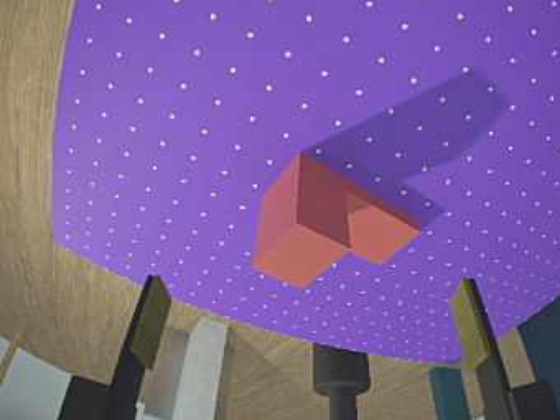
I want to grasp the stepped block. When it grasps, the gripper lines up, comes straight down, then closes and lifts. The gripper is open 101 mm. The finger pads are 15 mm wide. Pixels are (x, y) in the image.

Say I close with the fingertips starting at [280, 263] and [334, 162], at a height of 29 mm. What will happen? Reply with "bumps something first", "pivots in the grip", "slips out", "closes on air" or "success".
success
